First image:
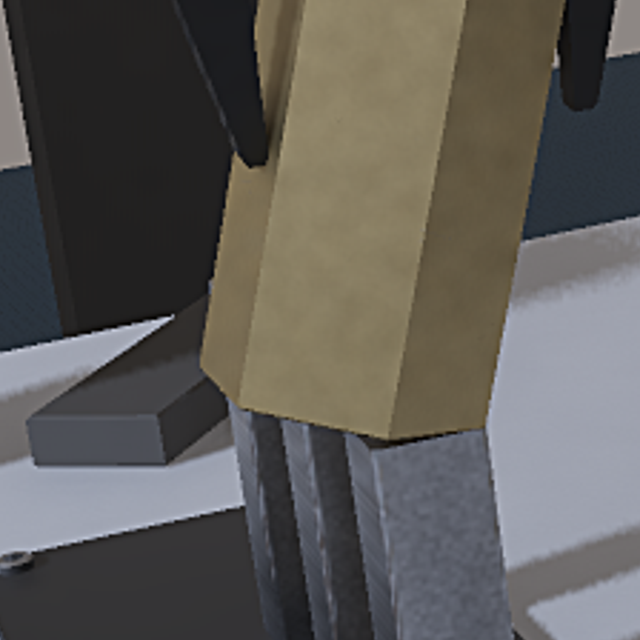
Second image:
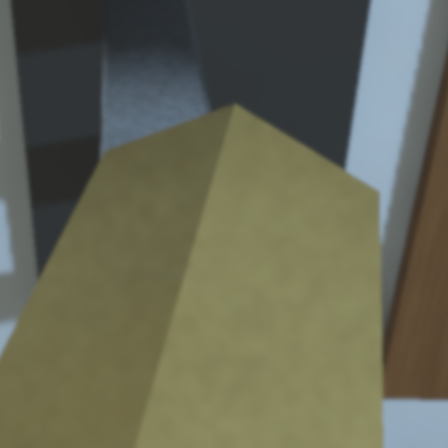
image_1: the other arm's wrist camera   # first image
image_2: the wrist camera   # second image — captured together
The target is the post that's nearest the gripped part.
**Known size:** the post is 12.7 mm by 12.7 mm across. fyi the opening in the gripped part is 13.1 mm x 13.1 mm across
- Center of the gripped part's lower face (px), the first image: x=341, y=399
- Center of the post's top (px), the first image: x=413, y=423
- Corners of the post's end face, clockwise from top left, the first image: x=340, y=419, x=453, y=395, x=488, y=426, x=371, y=451
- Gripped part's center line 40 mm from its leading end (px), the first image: x=407, y=23
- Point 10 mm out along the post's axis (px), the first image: x=401, y=333
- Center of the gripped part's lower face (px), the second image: x=234, y=228
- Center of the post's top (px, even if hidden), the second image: x=160, y=201
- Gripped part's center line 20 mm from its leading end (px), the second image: x=194, y=401
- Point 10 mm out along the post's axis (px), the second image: x=166, y=274
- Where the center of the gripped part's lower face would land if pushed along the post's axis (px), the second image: x=228, y=198
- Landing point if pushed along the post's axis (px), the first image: x=347, y=438
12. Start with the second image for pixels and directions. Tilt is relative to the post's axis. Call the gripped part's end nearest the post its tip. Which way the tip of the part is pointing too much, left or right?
It points too much to the right.
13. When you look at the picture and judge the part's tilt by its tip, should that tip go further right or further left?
The tip should go further left.
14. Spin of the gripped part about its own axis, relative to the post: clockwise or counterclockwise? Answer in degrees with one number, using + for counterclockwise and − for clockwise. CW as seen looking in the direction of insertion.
3
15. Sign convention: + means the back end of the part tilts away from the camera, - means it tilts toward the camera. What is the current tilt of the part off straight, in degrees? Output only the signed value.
-4
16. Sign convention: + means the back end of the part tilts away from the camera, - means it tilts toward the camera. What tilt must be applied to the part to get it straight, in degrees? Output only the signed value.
+4
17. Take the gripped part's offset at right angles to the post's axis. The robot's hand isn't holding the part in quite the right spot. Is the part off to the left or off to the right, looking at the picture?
It's off to the right.
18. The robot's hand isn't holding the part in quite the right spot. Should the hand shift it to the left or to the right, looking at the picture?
It should shift it to the left.
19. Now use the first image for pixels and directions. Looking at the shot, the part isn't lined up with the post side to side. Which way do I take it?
Right
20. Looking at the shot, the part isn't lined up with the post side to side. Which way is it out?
Left
